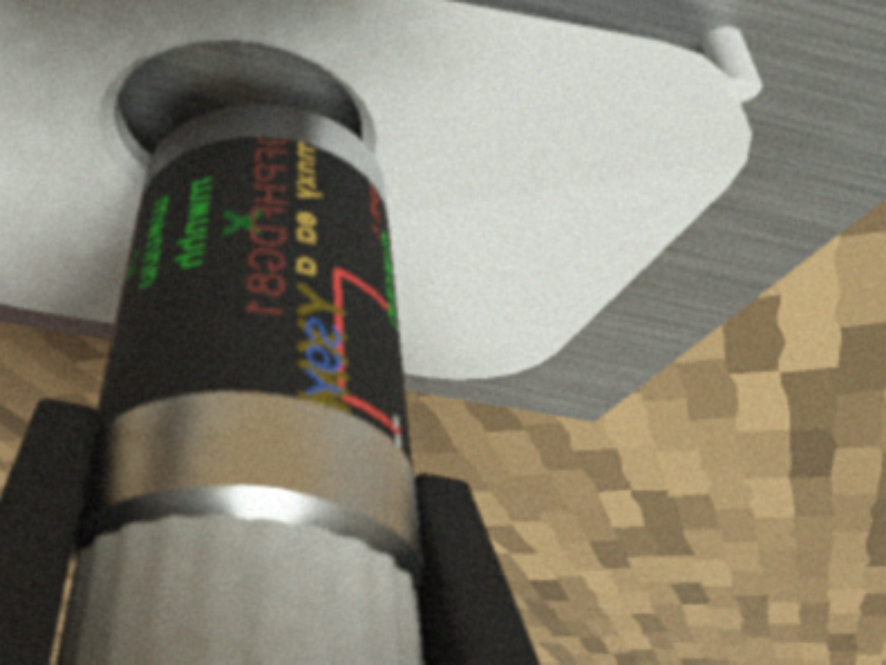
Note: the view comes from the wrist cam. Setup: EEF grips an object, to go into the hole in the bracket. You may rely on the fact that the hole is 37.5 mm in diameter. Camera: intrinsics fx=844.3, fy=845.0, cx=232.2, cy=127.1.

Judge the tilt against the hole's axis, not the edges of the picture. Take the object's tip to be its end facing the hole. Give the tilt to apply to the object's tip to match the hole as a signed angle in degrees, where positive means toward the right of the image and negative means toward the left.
+2°

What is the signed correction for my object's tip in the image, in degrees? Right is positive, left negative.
2°

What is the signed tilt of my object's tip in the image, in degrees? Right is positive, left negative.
-2°

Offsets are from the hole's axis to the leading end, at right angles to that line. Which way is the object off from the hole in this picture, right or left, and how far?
Right, 5.0 mm

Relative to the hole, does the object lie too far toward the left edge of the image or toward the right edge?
It lies too far toward the right edge.

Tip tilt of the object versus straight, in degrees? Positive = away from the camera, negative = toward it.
+8°

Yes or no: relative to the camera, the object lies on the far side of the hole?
Yes

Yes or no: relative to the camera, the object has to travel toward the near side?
Yes

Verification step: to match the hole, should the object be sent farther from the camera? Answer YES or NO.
NO
